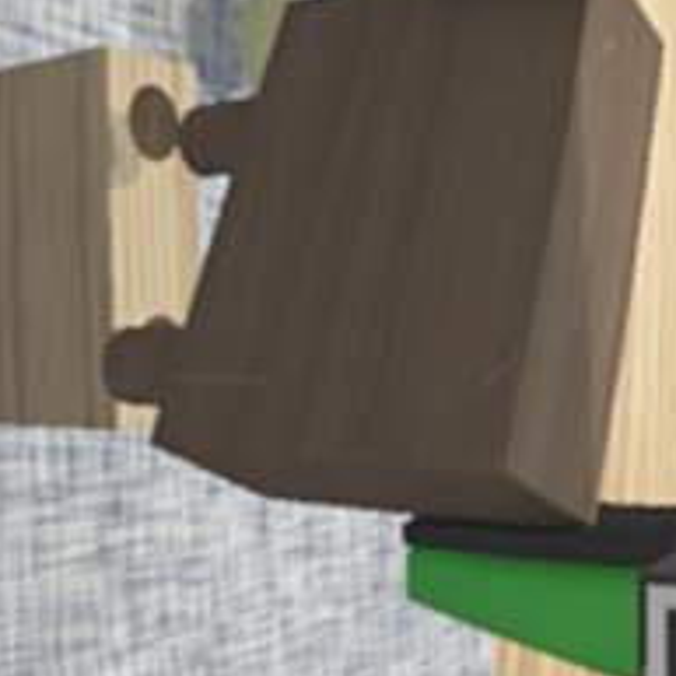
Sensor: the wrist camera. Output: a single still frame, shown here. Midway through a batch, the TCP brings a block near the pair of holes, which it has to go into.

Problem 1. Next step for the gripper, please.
Tilt the block's back end 6 degrees away from the viewer, pivoting on its leading end. Twist it 25 degrees anticlockwise, as seen from its back end. Shift the block 1.4 mm toward the top of the picture and 6.6 mm away from the viewer. Then slide it straight in.
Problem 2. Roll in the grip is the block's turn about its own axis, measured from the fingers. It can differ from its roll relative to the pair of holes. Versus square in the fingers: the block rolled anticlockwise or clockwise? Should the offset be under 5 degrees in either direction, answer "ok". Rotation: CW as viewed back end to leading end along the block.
clockwise
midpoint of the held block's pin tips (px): (164, 249)
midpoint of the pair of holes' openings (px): (157, 237)
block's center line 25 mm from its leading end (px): (340, 239)
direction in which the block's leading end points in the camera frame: [-0.82, 0.08, 0.57]
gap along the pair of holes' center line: 6.6 mm
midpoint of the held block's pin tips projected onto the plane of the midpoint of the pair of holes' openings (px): (121, 253)
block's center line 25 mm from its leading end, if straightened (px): (353, 233)
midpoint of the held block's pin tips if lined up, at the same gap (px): (199, 234)
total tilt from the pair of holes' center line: 6 degrees
